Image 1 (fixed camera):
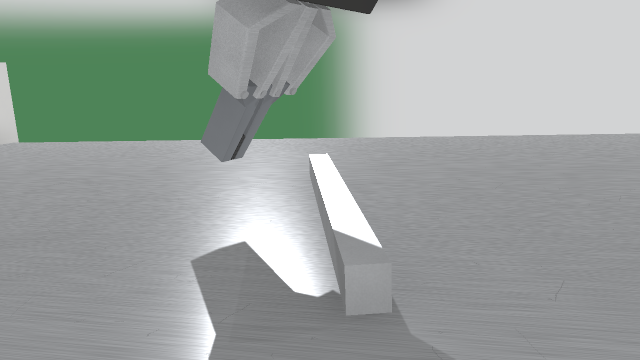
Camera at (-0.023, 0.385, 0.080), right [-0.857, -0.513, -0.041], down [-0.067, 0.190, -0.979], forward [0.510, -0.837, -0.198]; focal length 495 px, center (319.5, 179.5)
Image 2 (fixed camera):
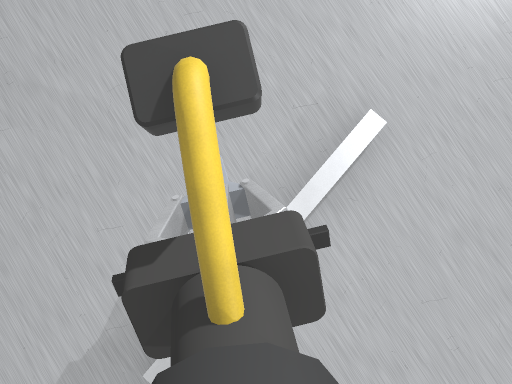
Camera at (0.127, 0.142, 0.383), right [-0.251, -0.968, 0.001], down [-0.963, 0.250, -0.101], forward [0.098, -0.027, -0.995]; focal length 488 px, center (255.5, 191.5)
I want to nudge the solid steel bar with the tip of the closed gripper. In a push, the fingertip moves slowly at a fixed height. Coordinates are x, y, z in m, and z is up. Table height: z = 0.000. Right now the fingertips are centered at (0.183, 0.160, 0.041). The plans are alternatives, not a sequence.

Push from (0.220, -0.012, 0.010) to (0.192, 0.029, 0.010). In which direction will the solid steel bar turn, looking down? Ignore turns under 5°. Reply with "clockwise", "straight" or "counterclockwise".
straight

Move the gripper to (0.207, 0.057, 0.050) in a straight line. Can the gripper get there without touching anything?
Yes.

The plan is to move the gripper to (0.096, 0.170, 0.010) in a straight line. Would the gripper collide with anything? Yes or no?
Yes

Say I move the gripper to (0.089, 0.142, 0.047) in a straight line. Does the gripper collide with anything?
No

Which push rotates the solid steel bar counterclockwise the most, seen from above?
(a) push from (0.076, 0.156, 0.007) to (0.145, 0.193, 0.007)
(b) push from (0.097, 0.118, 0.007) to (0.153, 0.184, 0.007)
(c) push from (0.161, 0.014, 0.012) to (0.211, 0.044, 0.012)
(c)
